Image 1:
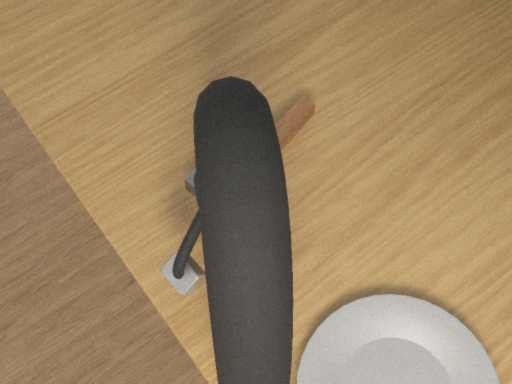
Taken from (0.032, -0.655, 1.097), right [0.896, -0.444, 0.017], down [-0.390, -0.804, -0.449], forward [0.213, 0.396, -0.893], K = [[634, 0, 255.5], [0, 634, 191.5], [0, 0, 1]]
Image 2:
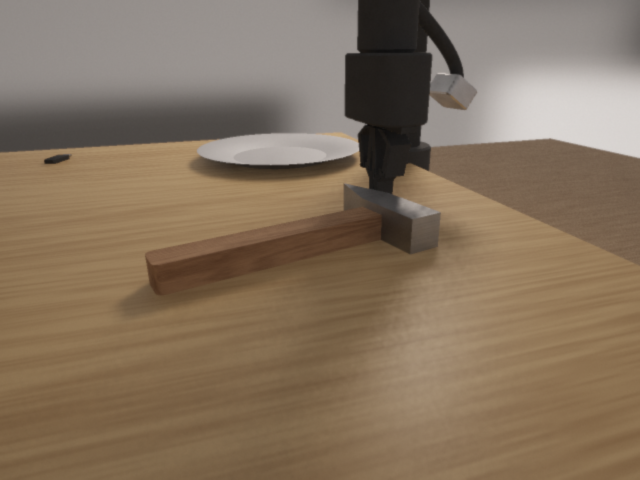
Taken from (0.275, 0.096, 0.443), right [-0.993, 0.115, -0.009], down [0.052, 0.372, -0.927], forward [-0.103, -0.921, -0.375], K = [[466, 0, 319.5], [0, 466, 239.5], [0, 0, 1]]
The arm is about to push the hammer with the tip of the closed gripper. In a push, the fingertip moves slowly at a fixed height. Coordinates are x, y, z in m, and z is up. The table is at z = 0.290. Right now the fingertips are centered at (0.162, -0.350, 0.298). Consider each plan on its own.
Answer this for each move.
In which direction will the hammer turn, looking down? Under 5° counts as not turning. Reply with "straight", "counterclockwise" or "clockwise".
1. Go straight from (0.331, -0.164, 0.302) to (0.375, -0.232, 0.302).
clockwise
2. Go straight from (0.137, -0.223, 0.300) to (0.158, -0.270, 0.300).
counterclockwise
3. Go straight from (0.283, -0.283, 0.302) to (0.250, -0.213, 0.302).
counterclockwise
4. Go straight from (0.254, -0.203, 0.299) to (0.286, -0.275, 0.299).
clockwise
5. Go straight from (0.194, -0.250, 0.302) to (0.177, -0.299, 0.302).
clockwise
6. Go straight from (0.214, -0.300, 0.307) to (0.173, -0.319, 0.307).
clockwise
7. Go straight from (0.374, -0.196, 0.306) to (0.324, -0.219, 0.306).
straight
